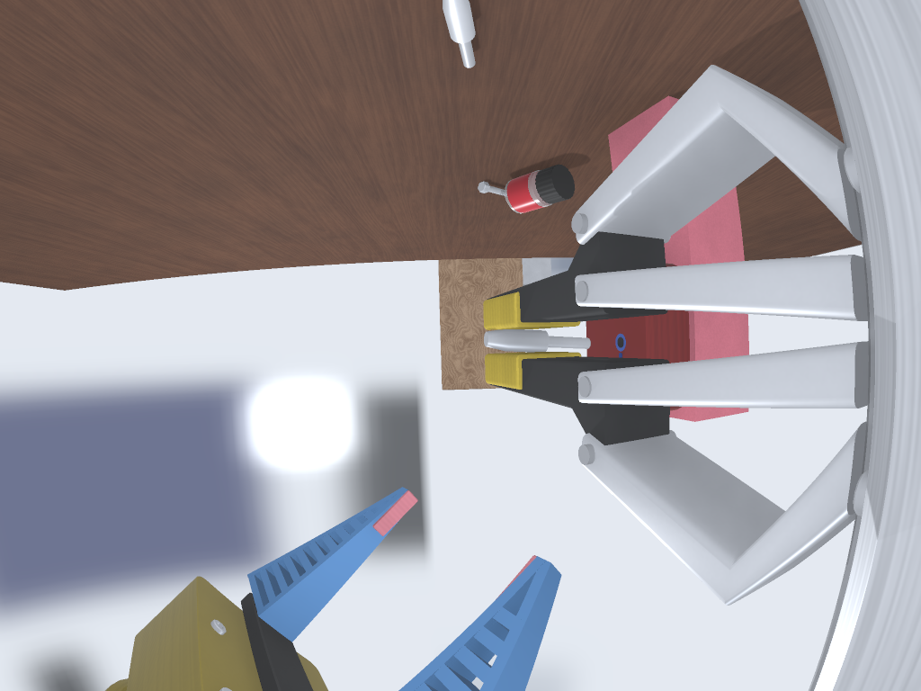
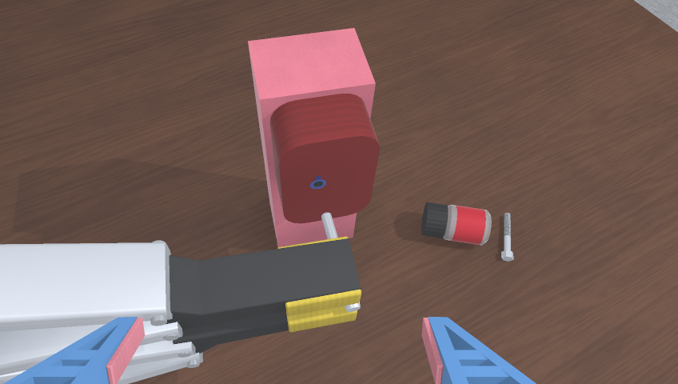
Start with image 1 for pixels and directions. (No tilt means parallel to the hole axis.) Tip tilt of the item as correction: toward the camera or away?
As correction, the tip should be tilted 2.3° away from the camera.

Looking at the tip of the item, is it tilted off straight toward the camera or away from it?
Toward

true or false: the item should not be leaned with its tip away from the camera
false

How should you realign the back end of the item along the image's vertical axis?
Tilt it down
